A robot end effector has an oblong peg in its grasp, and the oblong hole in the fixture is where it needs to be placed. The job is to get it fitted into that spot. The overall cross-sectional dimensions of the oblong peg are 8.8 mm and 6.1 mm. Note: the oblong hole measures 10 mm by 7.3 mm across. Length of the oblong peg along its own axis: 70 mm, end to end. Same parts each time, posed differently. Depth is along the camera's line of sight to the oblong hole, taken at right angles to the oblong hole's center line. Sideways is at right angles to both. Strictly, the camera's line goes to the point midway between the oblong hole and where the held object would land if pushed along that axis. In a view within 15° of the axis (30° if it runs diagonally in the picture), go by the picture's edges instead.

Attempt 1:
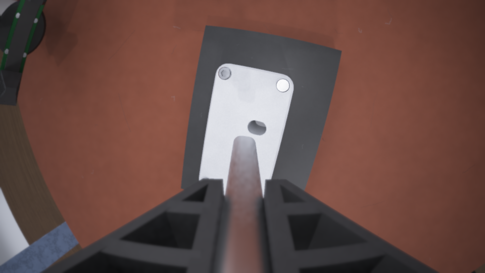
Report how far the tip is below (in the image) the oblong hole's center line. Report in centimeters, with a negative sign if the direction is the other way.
0.03
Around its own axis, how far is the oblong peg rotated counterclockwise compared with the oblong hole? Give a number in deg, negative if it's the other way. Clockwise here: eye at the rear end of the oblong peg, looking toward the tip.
3
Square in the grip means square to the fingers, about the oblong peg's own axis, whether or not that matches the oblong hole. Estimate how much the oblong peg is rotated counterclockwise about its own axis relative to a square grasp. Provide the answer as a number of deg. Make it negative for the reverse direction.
-8
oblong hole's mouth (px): (256, 128)
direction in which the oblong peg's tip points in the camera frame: [0.01, -0.28, 0.96]

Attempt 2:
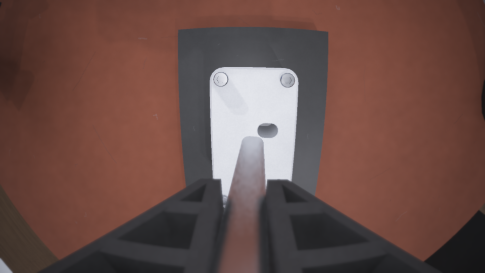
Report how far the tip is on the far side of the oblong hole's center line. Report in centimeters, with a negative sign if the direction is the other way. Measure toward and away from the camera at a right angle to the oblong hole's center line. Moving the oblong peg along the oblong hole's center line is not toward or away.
-0.17
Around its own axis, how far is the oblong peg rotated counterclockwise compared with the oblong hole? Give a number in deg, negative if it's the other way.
-3
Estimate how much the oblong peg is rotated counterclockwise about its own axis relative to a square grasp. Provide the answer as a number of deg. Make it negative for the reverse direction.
-3
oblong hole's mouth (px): (267, 130)
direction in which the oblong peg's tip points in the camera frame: [0.07, -0.28, 0.96]

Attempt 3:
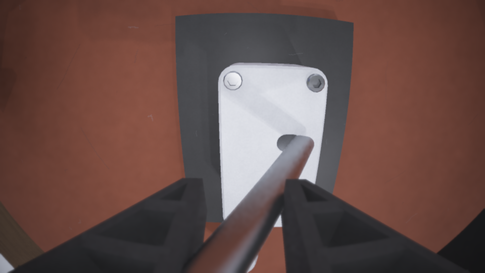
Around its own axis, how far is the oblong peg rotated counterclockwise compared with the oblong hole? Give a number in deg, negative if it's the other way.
0
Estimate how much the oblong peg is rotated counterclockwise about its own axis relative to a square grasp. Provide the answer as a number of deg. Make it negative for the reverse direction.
0
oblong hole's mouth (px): (289, 143)
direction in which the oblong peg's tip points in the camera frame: [0.44, -0.29, 0.85]

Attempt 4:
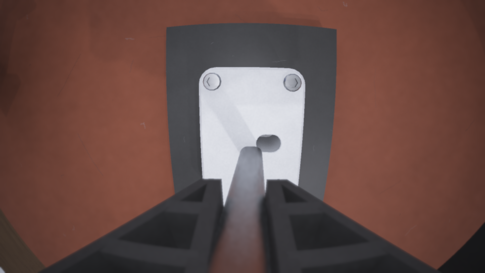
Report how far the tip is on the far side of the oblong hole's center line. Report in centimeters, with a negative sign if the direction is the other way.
0.24
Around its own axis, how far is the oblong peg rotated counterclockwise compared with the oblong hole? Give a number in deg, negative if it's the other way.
0
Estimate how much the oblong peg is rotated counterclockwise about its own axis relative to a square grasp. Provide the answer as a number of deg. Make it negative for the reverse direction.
0
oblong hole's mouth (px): (268, 143)
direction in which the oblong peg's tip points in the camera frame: [0.06, -0.18, 0.98]

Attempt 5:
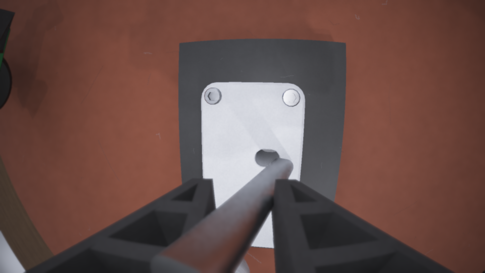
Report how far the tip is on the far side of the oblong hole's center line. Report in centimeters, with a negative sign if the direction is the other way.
0.19
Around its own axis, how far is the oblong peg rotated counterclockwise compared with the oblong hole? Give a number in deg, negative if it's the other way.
-5
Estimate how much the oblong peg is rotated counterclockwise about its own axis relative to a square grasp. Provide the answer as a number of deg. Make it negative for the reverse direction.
-7
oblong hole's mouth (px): (267, 158)
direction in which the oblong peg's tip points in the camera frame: [0.32, -0.07, 0.94]

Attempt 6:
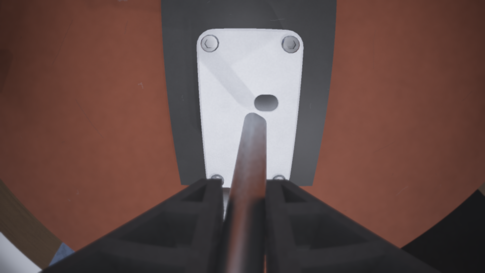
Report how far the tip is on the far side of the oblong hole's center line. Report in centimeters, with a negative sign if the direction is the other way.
0.30
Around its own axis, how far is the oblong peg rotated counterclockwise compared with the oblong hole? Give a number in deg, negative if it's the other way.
-31
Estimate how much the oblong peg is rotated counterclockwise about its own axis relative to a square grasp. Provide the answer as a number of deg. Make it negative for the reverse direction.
-31
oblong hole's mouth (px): (266, 103)
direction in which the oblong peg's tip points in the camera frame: [0.09, -0.49, 0.87]

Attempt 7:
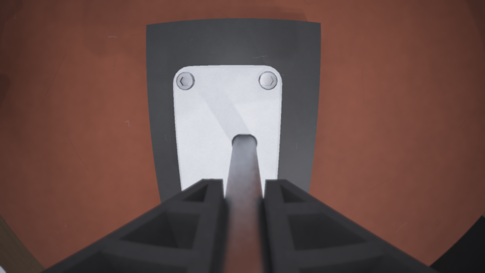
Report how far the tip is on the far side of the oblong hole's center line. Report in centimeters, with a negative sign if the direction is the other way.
0.00
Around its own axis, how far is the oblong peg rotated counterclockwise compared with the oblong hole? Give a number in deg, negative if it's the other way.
0
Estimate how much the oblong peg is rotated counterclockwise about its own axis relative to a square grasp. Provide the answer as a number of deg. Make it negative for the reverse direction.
0
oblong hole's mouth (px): (244, 143)
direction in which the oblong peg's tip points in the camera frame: [0.01, -0.28, 0.96]

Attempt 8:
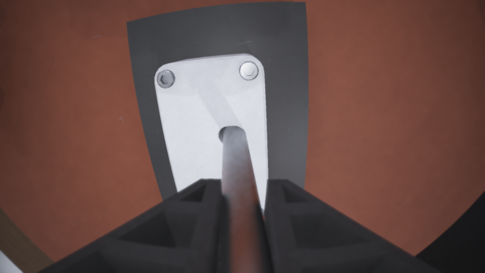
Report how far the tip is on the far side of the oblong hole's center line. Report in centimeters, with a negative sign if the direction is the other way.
-0.09
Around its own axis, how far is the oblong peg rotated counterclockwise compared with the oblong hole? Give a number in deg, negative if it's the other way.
-20
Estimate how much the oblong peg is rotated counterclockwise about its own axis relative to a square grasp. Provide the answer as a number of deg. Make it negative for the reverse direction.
-16
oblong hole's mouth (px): (231, 135)
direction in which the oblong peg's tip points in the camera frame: [-0.06, -0.37, 0.93]
